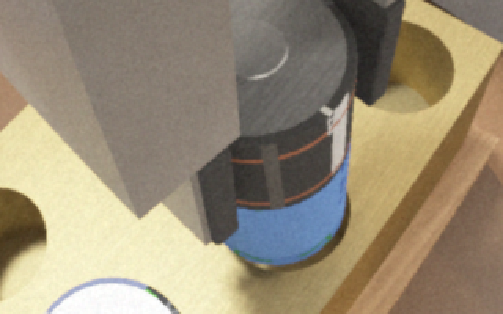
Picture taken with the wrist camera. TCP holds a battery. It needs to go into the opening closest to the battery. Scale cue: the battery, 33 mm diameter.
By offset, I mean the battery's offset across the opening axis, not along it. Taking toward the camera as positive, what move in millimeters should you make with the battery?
-1.2 mm
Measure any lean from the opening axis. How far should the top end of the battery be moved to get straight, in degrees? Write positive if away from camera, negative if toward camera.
+2°
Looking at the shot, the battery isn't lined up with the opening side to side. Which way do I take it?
Right
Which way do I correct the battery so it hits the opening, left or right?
right
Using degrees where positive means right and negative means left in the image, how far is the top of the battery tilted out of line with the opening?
-2°
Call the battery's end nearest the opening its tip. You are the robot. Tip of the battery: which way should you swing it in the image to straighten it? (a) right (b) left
b
